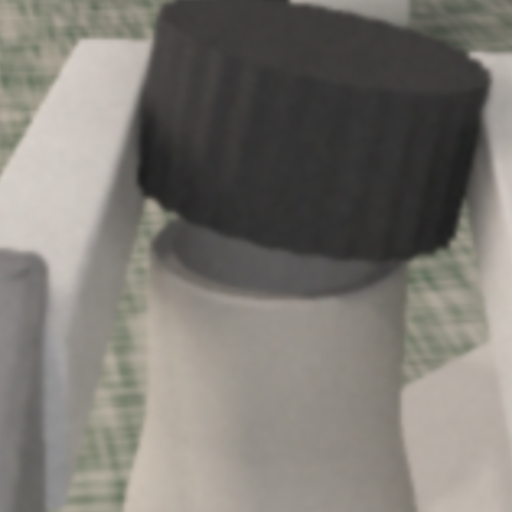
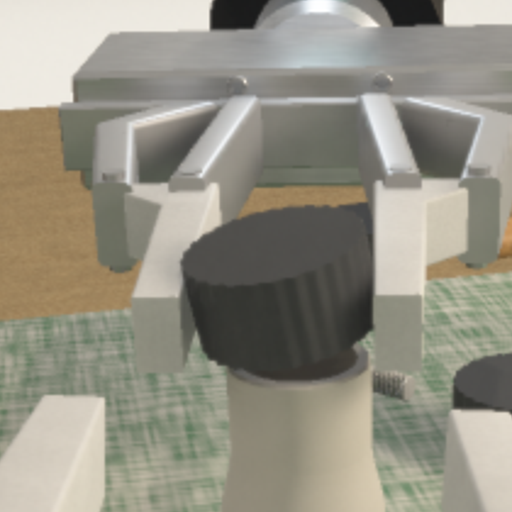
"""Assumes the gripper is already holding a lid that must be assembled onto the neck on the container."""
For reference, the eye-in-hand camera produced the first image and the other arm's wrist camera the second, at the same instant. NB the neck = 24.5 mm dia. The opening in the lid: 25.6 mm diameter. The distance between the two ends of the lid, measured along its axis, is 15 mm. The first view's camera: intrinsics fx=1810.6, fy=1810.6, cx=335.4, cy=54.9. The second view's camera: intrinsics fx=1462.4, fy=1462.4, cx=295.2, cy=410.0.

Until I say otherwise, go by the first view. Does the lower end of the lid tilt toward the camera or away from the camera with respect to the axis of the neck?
toward
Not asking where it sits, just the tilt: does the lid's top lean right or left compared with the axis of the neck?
right
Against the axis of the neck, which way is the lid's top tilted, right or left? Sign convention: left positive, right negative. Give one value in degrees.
-9
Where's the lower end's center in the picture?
(293, 198)
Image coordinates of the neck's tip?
(279, 246)
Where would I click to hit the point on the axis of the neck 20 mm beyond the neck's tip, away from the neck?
(285, 43)
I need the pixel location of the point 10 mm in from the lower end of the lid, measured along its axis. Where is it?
(314, 95)
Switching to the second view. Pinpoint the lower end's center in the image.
(290, 326)
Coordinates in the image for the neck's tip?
(298, 357)
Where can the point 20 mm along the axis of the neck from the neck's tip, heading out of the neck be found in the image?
(294, 244)
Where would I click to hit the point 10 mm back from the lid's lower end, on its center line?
(278, 272)
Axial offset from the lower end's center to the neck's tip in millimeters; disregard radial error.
5.3 mm
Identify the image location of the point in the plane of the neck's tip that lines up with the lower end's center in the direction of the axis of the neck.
(291, 355)
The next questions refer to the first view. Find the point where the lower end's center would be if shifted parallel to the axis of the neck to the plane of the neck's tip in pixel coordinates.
(291, 251)
